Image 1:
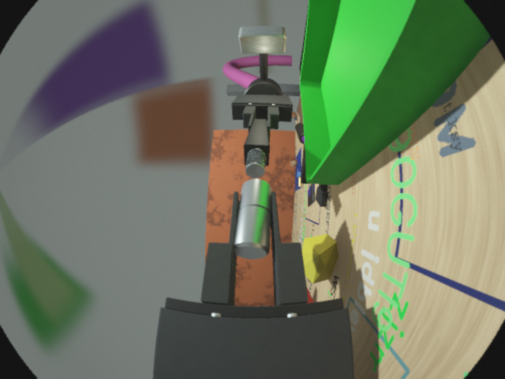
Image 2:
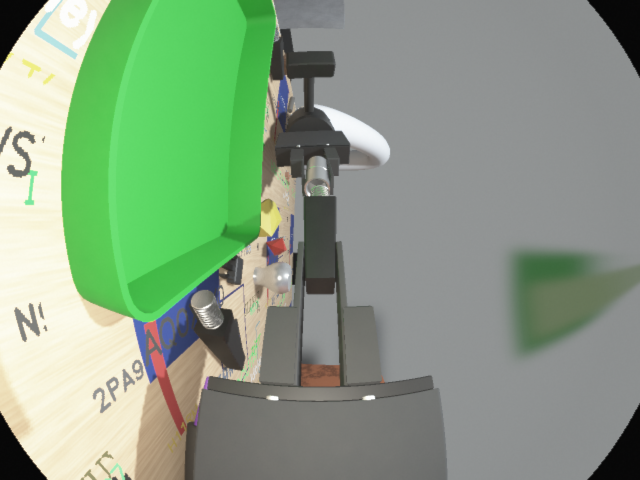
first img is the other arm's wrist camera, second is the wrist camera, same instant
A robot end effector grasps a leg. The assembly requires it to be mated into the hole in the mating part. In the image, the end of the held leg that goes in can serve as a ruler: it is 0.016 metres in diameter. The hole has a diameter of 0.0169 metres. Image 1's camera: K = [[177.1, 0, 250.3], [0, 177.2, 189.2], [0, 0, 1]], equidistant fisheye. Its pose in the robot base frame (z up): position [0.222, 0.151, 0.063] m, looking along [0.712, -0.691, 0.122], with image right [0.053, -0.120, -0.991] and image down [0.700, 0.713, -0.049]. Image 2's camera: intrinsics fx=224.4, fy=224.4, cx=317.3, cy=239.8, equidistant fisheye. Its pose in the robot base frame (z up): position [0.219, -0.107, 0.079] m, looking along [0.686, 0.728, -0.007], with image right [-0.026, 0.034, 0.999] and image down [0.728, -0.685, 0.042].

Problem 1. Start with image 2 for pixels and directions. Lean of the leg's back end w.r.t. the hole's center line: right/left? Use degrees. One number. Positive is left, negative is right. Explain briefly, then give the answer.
Tip at x=319, y=193
50 mm back along its center line: x=320, y=236
If it were straight, that would be at x=320, y=236
The difference has a component of 0.0 px left
At about 1.64 px/mm, that's 0.0 / 1.64 = 0.0 mm
Its back end leans asin(0.0 / 50) = 0° that way
Answer: 0
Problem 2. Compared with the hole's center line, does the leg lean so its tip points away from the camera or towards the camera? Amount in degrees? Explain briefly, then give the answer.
Tip at x=319, y=193
50 mm back along its center line: x=320, y=236
If it were straight, that would be at x=320, y=236
The difference has a component of 0.1 px towards the camera
At about 1.21 px/mm, that's 0.1 / 1.21 = 0.1 mm
Its back end leans asin(0.1 / 50) = 0° that way
Answer: 0°
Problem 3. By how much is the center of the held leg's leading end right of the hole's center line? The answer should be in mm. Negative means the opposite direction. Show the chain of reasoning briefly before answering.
Tip at x=319, y=193, hole at x=317, y=189
Gap along the axis ≈ 15.2 mm
Pushed straight in, it lands at x=319, y=184
Its miss has a component of 2.8 px right
Scale that way ≈ 1.18 px/mm
Offset = 2.8 / 1.18 = 2.4 mm
Answer: 2.4
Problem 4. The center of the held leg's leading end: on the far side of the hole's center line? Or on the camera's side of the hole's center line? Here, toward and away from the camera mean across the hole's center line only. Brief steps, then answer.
Image 2: tip at x=319, y=193, hole at x=317, y=189
Image 1: tip at x=254, y=171, hole at x=256, y=189
Let g be the gap along the axis, d the offset away from image 2's camera, and s the offset to the right in image 2
s ≈ 2.4 mm
In image 2 it looks 3.3 mm out along the axis: 0.5 g + 0.86 d - 0.01 s = 3.3
In image 1 it looks 14.2 mm out along the axis: 0.72 g - 0.69 d - 0.05 s = 14.2
Solving: g = 15.2 mm, d = -4.9 mm
Answer: Camera's side
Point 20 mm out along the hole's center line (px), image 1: x=258, y=172
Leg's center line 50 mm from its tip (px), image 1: x=258, y=139
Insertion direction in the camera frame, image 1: [-0.09, 0.71, -0.69]
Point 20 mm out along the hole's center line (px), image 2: x=316, y=201
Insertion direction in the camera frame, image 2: [0.00, -0.69, 0.73]
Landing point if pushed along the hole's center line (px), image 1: x=253, y=184
